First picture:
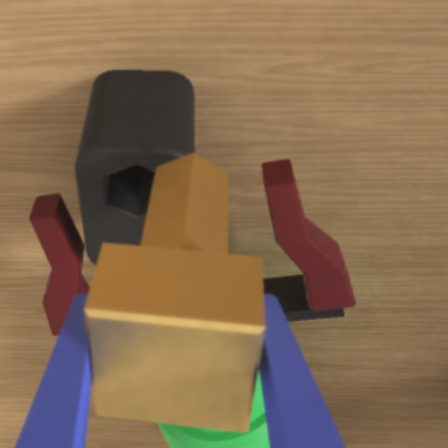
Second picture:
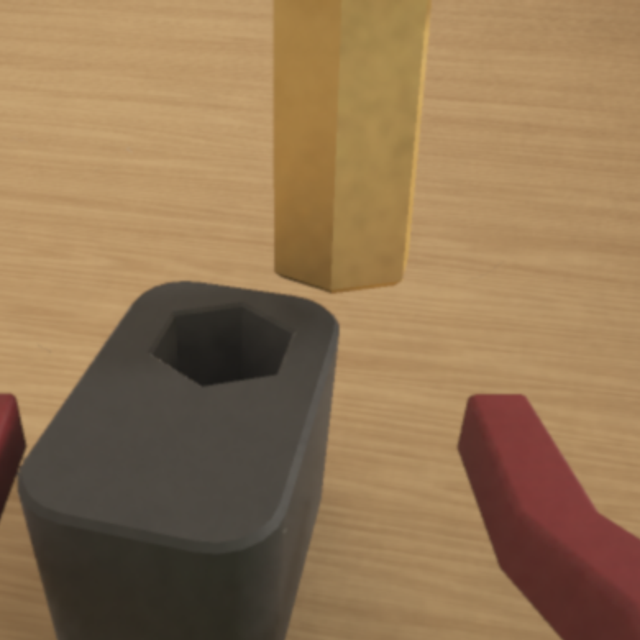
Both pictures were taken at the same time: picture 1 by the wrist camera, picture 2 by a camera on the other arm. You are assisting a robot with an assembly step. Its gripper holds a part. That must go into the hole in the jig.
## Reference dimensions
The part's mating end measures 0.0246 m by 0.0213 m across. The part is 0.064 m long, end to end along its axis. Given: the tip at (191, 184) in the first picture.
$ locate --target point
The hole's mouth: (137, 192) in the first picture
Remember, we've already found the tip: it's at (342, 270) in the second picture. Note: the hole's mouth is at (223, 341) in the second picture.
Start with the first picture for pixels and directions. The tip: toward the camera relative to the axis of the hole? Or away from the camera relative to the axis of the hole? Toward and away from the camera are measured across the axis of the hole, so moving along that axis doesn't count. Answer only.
Toward
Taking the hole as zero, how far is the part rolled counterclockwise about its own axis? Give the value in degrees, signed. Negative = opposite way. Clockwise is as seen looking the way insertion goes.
0.0
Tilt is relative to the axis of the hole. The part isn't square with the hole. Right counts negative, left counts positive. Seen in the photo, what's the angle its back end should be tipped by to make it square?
-4.5°
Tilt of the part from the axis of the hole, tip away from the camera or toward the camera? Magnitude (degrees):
8.5° away
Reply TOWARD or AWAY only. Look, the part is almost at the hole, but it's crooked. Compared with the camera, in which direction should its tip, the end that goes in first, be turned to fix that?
TOWARD
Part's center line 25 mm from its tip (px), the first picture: (185, 242)
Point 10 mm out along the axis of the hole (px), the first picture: (135, 216)
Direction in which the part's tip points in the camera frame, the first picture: [0.11, -0.52, 0.85]
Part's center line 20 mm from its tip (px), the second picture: (347, 149)
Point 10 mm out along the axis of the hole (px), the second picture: (223, 290)
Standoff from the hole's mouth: 8.7 mm
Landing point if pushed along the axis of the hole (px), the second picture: (337, 313)
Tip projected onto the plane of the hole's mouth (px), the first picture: (191, 163)
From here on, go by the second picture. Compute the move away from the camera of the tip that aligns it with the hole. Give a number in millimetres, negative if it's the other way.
-10.4
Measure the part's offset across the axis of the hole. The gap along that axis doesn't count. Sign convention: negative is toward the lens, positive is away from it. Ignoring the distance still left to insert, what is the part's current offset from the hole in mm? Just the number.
10.4
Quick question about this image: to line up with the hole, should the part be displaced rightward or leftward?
It should be displaced leftward.
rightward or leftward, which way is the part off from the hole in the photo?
rightward
